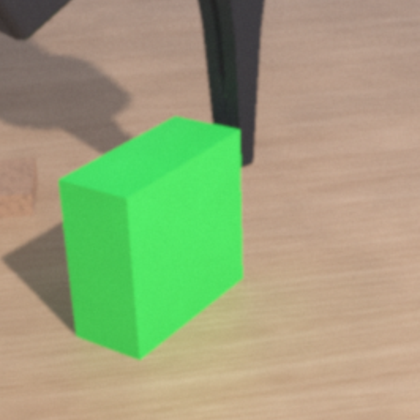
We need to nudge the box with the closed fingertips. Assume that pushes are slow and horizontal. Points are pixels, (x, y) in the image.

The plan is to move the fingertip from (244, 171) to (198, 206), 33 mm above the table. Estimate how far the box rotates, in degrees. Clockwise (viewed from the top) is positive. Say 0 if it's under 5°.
0
